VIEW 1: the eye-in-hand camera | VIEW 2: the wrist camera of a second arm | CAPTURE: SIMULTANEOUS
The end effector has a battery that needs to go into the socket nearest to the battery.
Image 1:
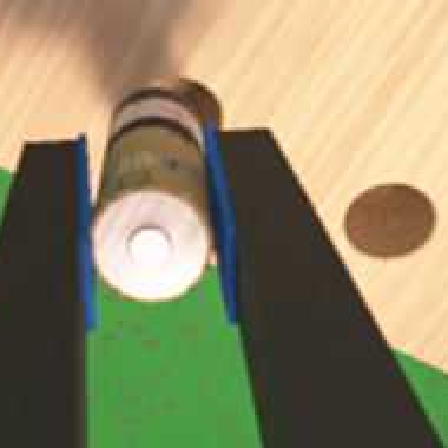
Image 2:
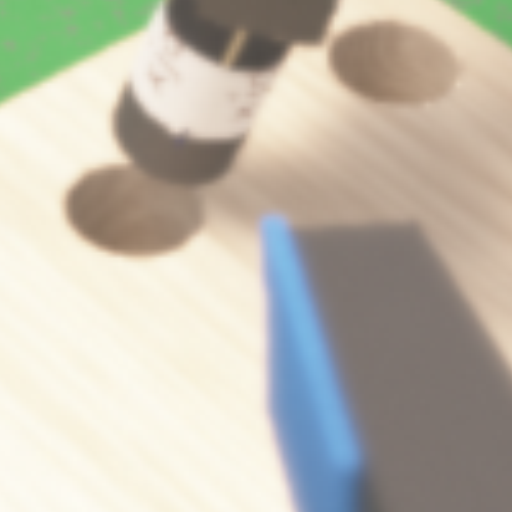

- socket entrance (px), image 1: [175, 120]
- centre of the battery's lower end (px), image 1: [155, 131]
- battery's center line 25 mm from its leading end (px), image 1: [153, 179]
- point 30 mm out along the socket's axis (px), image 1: [181, 222]
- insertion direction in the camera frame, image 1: [0.07, -0.45, 0.89]
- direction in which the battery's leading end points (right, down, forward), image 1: [0.10, -0.23, 0.97]
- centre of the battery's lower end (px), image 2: [170, 139]
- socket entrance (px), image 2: [133, 206]
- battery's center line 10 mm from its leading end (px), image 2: [202, 75]
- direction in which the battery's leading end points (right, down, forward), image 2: [-0.23, 0.66, 0.71]
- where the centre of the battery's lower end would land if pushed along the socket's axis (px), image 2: [163, 193]
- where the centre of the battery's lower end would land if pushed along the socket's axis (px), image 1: [154, 107]

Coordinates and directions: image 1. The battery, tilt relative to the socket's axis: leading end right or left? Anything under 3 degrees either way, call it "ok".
ok

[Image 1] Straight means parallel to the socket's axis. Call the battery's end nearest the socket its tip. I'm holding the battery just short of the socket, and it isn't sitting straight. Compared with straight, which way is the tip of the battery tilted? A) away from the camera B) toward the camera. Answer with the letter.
A

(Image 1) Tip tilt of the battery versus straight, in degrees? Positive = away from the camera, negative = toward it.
+14°

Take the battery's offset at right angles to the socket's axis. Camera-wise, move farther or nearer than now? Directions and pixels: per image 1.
Farther

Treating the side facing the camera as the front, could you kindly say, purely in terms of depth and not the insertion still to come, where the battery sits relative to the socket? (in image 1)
In front of it

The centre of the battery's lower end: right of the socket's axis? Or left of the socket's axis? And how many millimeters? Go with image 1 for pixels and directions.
3.3 mm left

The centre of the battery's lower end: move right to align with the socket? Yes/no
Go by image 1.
yes

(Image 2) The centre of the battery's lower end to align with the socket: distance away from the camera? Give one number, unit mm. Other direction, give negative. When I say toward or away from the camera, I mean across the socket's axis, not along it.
-2.7

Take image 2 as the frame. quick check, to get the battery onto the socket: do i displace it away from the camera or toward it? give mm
toward the camera, 2.7 mm

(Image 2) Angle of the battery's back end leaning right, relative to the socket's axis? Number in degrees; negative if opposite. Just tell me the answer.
14

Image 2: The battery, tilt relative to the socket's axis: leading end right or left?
left
